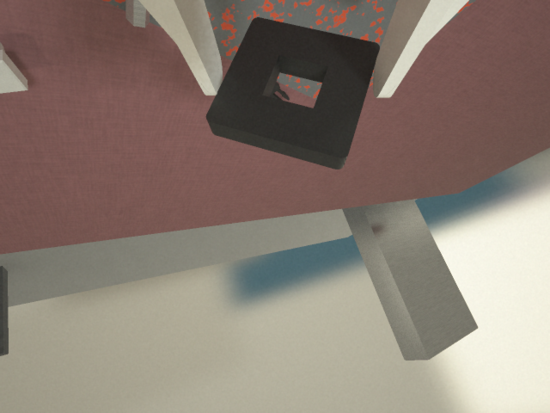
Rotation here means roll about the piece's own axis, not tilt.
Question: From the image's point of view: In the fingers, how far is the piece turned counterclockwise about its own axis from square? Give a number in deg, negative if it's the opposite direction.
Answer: -16.0

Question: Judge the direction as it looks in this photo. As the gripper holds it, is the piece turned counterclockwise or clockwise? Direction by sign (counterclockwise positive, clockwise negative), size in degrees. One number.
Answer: -16.0

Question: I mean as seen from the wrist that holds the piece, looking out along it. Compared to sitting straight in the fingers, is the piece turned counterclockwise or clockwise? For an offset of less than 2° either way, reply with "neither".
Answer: clockwise

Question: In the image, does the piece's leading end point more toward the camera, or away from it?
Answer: away

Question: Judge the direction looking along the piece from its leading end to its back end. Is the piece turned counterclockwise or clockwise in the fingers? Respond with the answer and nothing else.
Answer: counterclockwise
